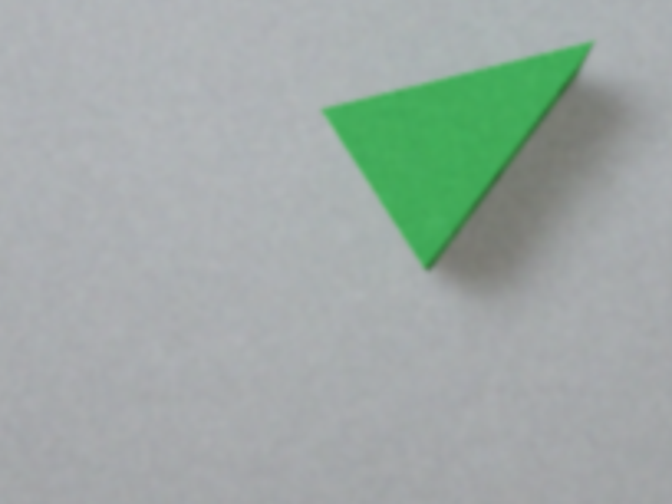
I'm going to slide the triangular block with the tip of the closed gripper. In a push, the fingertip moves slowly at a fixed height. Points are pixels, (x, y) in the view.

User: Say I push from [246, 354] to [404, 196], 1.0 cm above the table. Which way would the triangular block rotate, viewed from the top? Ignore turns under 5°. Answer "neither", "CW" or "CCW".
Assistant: neither
